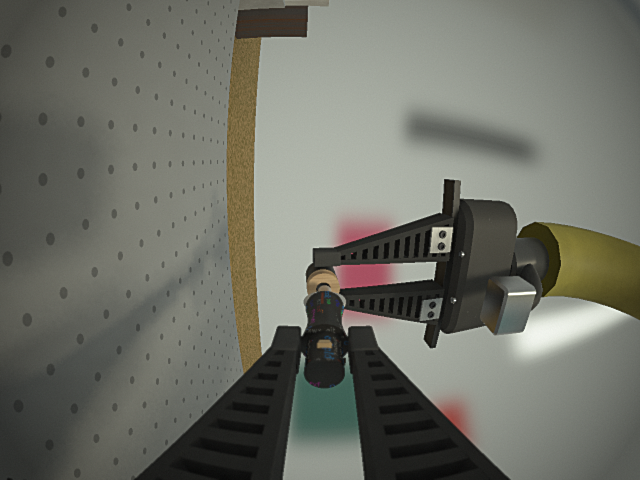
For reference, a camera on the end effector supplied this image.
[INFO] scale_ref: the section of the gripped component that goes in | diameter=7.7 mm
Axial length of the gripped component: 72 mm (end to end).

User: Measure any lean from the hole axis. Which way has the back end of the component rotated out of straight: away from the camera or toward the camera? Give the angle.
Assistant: Toward the camera, 5°
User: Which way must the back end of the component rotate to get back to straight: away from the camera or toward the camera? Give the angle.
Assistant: Away from the camera, 5°
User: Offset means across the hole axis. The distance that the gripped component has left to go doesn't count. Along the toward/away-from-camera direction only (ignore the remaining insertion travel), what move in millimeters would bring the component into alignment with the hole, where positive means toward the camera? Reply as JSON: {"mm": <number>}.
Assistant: {"mm": -2}
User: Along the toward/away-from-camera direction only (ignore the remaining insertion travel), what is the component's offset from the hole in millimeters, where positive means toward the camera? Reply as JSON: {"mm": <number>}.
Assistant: {"mm": 2}
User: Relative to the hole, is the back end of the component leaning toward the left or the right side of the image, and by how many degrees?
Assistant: Toward the left side, 5 degrees
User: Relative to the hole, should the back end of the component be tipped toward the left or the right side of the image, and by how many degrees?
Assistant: Toward the right side, 5 degrees
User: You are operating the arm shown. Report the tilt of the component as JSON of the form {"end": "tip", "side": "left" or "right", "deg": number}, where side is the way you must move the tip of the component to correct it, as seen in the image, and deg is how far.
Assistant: {"end": "tip", "side": "left", "deg": 5}
